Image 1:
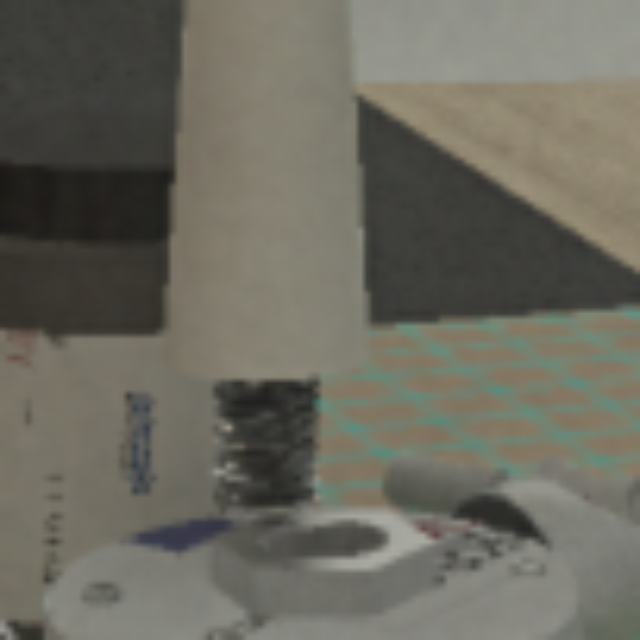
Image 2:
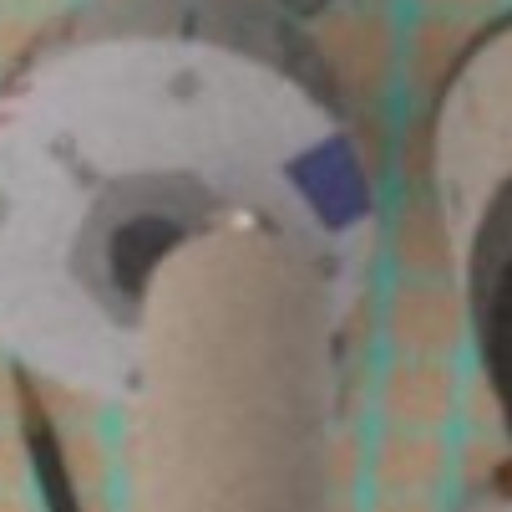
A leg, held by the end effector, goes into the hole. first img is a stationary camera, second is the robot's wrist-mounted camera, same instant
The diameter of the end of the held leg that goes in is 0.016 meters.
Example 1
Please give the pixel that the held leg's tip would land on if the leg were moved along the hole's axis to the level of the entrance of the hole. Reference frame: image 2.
(239, 240)
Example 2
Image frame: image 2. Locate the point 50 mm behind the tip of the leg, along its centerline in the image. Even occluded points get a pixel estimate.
(236, 413)
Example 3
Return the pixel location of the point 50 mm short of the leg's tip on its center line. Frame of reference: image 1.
(267, 175)
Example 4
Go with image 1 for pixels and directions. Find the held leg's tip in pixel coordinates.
(266, 503)
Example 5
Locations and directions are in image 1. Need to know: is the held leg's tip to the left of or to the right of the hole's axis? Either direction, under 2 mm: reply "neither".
left
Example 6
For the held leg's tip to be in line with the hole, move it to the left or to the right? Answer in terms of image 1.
right
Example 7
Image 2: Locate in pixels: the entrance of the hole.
(153, 261)
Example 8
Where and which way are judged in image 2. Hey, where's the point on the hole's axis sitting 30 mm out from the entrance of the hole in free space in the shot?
(139, 357)
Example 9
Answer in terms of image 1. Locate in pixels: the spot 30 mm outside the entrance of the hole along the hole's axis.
(331, 339)
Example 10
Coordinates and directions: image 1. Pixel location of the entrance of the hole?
(324, 538)
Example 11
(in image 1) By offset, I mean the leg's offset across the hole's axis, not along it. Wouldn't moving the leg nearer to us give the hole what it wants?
Yes
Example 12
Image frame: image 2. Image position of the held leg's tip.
(239, 244)
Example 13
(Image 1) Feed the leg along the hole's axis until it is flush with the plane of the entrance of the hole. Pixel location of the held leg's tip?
(265, 512)
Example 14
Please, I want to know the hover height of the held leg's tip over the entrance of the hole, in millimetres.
1.5 mm
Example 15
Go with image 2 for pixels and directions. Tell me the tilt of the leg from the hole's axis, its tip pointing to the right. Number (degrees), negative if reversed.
-1
